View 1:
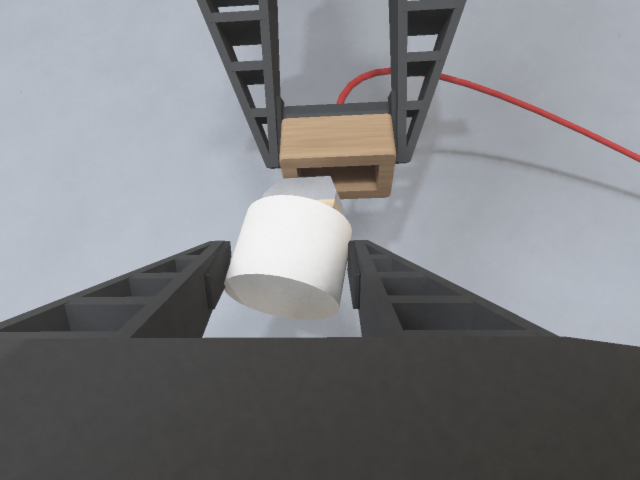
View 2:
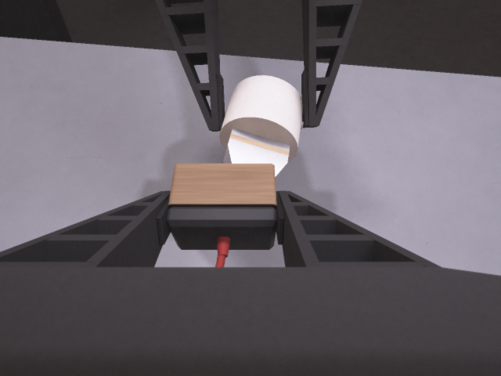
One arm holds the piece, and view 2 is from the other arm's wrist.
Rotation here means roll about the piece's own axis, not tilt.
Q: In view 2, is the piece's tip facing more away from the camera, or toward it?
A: toward
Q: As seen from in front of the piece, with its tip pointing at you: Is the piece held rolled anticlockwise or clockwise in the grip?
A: clockwise
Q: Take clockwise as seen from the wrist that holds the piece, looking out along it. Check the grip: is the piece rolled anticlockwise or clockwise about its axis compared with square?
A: anticlockwise
